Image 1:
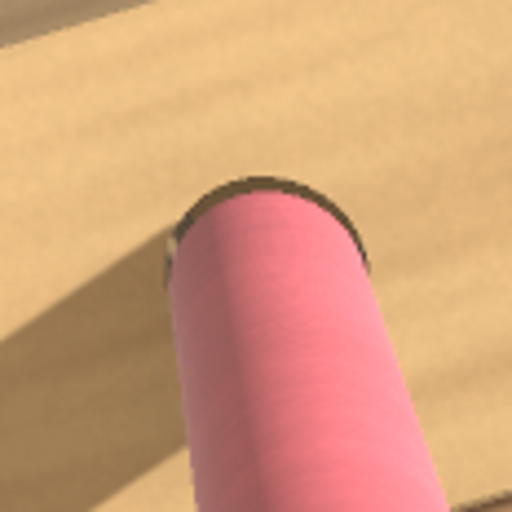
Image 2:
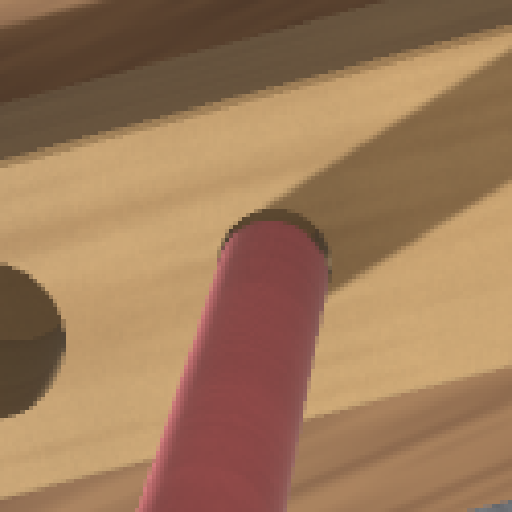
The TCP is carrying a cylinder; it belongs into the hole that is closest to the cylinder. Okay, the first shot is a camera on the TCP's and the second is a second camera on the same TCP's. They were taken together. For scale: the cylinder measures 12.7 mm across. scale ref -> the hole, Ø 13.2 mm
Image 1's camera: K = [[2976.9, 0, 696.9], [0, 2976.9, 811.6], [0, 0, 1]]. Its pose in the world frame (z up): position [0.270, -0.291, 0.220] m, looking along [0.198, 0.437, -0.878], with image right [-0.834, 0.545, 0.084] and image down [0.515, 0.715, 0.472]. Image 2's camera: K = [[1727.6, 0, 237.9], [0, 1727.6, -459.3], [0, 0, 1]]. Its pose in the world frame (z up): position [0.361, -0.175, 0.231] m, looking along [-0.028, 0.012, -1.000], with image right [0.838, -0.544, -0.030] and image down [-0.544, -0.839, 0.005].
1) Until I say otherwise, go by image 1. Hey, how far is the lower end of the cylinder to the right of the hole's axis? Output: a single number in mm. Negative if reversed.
0
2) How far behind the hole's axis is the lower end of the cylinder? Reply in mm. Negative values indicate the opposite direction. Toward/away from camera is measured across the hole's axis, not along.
0
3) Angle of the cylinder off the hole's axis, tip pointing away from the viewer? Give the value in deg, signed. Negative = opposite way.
3
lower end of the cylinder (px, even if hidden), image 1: [267, 285]
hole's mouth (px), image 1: [267, 275]
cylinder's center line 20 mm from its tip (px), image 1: [289, 378]
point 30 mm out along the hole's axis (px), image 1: [244, 442]
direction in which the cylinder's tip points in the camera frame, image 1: [-0.19, -0.43, 0.88]
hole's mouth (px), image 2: [274, 265]
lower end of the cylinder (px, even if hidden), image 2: [274, 271]
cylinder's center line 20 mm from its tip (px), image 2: [251, 360]
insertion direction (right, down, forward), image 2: [0.03, 0.00, 1.00]
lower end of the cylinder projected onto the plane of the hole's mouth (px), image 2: [274, 264]
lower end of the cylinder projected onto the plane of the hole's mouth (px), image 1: [268, 276]
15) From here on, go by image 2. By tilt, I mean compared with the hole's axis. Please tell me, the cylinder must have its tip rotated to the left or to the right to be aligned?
To the left.
